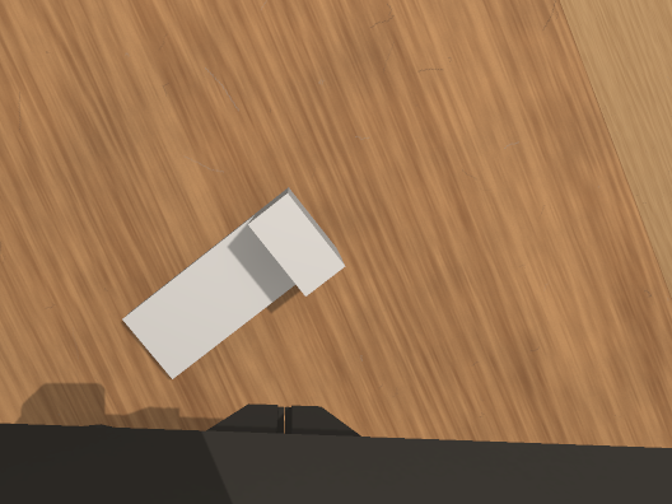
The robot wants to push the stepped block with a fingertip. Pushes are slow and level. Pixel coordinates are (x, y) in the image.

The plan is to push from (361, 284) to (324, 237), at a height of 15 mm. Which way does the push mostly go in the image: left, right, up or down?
up

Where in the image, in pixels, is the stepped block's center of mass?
(254, 267)

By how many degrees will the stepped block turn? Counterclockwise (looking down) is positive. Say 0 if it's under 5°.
24
